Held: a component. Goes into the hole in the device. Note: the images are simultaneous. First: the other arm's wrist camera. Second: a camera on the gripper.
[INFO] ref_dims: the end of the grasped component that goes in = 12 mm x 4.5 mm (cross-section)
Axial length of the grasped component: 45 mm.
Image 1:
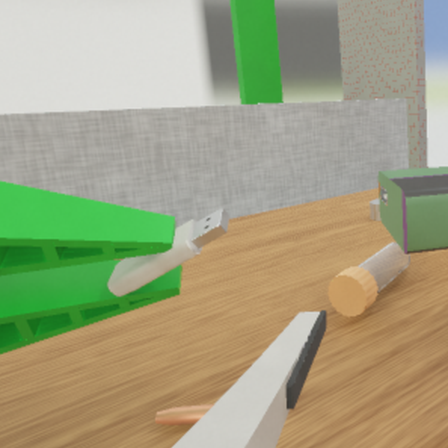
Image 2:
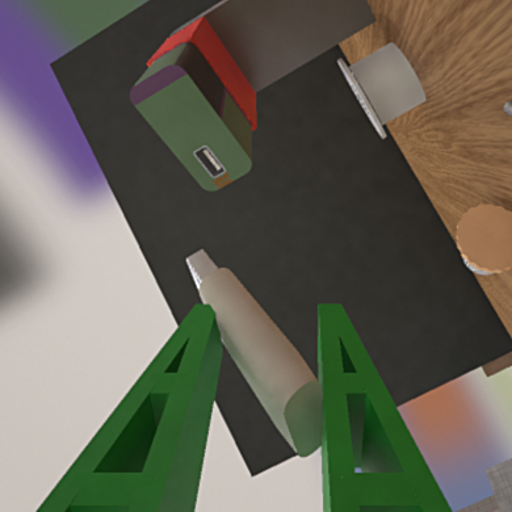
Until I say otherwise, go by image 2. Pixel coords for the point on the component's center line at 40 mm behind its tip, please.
(291, 395)
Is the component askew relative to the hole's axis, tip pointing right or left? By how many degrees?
left, 26 degrees
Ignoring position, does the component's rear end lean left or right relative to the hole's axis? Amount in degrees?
right, 26 degrees
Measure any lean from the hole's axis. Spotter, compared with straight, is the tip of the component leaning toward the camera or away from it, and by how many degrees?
Away from the camera, 13°
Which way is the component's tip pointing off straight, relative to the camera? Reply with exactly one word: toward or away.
away
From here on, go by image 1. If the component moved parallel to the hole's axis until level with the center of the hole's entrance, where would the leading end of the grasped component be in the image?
(384, 205)
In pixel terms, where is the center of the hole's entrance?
(383, 195)
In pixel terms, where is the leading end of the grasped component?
(224, 219)
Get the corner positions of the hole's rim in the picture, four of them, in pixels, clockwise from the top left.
(380, 186), (386, 192), (387, 205), (381, 198)
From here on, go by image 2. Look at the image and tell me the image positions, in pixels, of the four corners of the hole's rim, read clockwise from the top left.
(194, 152), (205, 146), (224, 170), (213, 177)
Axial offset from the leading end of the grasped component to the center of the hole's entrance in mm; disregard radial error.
59.9 mm
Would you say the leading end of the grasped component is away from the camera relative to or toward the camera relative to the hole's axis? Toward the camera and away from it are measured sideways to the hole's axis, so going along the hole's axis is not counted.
toward
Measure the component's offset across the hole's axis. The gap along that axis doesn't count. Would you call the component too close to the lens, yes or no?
Yes
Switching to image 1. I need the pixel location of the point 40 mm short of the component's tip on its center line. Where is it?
(131, 272)
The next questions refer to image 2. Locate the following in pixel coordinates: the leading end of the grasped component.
(201, 271)
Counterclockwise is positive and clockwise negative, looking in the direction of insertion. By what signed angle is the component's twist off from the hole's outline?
-18°
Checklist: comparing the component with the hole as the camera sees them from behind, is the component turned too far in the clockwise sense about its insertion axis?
Yes
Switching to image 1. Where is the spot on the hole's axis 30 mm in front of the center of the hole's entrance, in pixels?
(307, 202)
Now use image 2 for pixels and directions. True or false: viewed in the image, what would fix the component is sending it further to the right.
False
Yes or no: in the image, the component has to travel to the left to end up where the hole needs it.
Yes
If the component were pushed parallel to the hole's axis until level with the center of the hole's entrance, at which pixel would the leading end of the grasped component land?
(218, 156)
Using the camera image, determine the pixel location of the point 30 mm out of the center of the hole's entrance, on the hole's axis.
(201, 208)
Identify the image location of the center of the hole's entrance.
(209, 162)
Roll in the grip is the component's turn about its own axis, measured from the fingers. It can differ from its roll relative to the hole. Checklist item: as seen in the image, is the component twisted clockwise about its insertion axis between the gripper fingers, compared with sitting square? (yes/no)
No
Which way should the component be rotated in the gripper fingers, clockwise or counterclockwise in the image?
Clockwise
